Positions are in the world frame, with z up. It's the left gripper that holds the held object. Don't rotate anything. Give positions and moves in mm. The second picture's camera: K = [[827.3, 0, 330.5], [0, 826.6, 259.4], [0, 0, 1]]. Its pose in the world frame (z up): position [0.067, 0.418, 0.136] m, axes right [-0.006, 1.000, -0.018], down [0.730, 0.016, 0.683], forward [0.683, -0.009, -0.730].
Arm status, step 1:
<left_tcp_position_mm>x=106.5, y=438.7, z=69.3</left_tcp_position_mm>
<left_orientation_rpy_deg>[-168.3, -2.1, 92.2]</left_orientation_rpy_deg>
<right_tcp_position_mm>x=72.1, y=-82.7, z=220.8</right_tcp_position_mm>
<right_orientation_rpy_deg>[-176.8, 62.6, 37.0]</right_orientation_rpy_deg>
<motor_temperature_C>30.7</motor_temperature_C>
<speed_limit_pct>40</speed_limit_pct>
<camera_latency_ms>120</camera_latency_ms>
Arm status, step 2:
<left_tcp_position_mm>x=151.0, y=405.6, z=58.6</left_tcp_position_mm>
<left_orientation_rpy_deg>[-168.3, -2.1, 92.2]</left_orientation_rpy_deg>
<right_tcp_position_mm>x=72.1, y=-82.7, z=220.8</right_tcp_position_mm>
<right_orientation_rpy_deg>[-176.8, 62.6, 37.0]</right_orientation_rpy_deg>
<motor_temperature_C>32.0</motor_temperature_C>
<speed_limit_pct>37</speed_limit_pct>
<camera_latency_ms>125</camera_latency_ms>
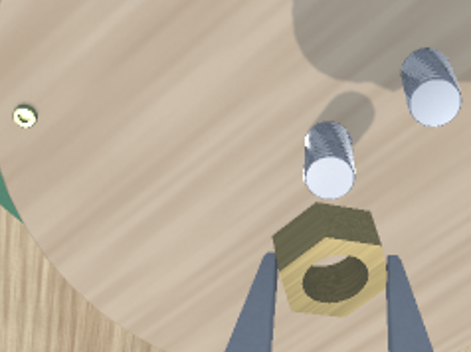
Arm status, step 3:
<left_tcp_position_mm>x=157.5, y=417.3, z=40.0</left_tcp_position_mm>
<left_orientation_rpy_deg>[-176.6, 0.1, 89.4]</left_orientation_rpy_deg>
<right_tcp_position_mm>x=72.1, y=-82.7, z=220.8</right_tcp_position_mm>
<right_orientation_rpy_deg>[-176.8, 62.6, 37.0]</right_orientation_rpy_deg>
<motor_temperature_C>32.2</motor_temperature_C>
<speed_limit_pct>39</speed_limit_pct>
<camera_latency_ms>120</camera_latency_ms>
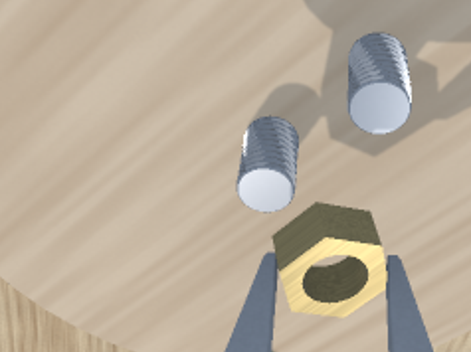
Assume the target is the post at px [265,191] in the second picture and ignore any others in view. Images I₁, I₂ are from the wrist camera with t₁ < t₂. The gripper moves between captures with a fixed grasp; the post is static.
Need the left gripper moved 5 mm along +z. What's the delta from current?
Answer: x=0.0, y=0.0, z=5.0

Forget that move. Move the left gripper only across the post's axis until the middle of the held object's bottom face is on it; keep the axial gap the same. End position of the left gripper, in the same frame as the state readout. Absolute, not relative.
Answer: x=153.2, y=407.1, z=40.0
